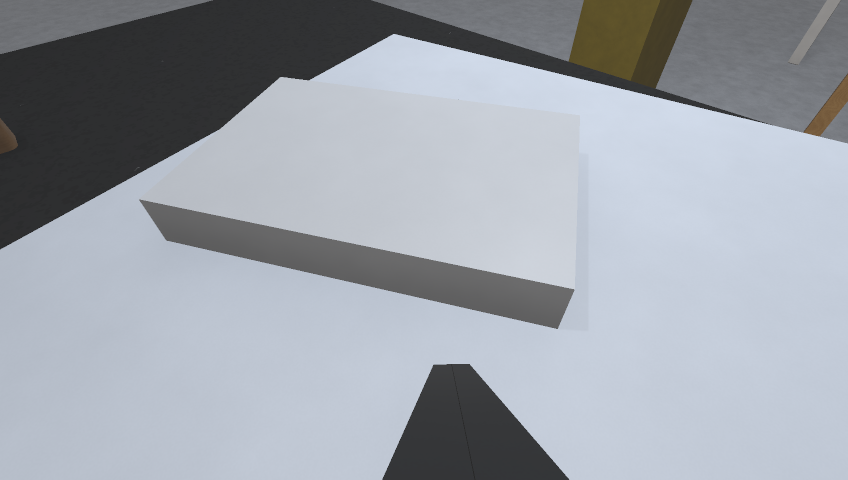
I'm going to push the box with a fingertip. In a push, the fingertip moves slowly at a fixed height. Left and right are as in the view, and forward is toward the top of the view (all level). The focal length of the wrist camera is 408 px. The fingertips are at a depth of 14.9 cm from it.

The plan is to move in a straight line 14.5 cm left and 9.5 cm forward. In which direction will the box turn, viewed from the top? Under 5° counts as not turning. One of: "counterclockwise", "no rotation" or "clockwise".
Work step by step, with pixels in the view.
The push goes from [451, 373] to [167, 203].
In the view, it goes mostly left.
The center of mass is at [387, 173]. Projected to the push's height, it's at [387, 179].
The push's line passes below the center of mass.
Pushing left, below the center of mass, turns it clockwise.
Answer: clockwise
